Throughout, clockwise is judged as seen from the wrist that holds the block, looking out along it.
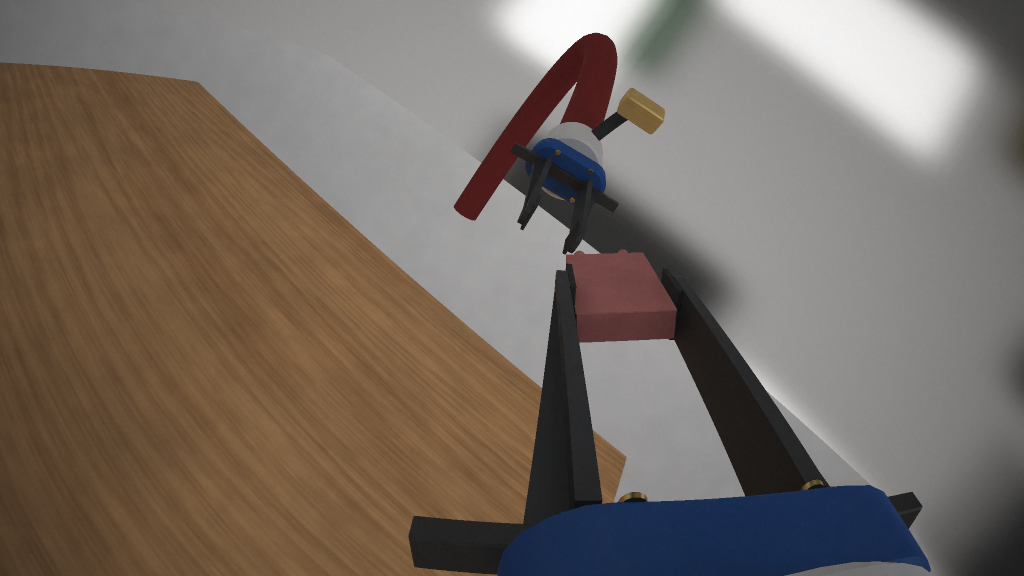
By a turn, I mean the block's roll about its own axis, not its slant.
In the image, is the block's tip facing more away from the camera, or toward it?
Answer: Away
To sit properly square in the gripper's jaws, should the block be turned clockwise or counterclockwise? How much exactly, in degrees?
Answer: 5° clockwise
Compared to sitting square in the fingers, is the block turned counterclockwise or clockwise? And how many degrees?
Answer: 5° counterclockwise
